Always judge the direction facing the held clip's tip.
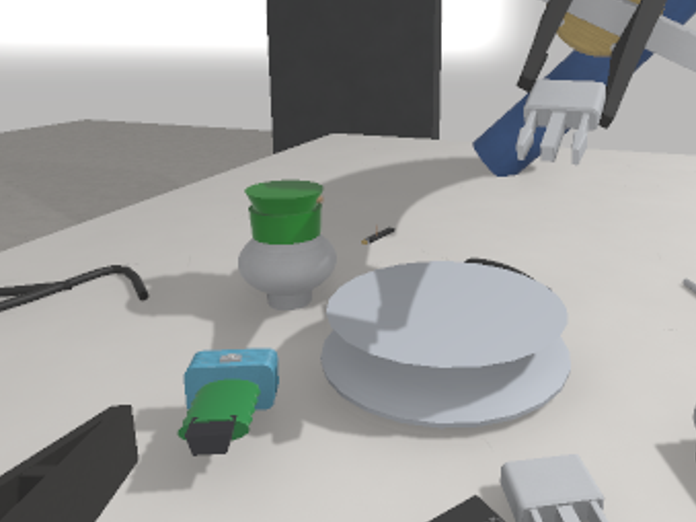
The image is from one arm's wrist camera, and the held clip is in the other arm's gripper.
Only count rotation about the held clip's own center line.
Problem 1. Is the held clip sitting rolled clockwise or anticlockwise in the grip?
Anticlockwise
